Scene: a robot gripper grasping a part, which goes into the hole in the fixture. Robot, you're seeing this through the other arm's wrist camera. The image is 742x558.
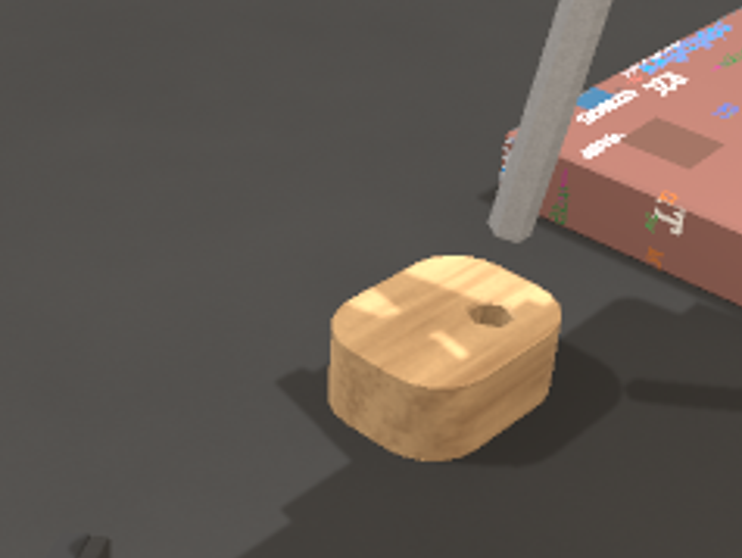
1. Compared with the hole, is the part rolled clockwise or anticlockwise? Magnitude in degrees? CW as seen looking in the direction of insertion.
Can't tell exactly from this view: probably between 16° clockwise and 15° anticlockwise. A closer look or another angle would help.

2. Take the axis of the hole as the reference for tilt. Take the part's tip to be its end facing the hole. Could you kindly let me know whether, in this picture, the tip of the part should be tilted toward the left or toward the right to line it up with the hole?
The tip should be tilted toward the right.

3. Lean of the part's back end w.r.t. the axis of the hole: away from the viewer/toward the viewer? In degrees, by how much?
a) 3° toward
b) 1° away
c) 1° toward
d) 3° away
a

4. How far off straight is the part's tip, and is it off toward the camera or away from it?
3°, away from the camera

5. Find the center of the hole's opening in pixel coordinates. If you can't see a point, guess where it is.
(491, 312)

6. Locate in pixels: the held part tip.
(508, 231)

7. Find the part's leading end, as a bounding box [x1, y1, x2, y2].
[487, 218, 528, 244]

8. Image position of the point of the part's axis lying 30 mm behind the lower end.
(581, 14)

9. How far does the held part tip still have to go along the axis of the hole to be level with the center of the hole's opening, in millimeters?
11.7 mm

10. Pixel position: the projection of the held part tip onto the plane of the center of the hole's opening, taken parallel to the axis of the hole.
(497, 311)
